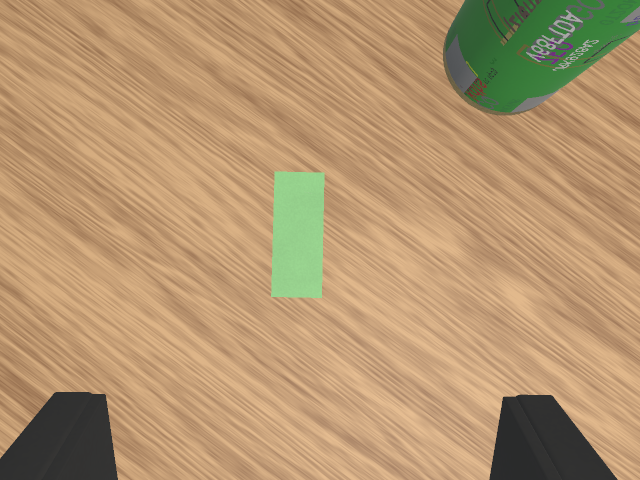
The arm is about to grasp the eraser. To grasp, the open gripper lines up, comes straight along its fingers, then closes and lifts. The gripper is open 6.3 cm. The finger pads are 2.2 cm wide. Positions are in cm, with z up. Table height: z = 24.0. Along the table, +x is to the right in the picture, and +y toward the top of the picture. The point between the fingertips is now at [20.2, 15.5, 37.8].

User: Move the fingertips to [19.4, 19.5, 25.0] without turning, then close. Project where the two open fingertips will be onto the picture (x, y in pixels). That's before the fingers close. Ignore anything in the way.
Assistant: [210, 248] and [366, 250]

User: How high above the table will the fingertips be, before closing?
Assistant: 1.0 cm

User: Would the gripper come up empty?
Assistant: No.

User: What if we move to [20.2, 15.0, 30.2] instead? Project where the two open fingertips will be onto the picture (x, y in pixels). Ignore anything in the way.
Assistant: [202, 388] and [409, 389]

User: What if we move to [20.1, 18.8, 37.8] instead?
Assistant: [117, 248] and [486, 253]

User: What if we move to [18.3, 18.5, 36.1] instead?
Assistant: [54, 270] and [367, 273]

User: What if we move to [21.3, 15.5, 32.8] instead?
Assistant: [228, 387] and [472, 389]

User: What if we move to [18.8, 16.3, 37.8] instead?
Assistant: [33, 396] and [412, 398]

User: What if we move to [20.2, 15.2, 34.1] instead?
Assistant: [169, 413] and [440, 414]

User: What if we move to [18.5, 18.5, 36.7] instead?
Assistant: [51, 265] and [382, 269]
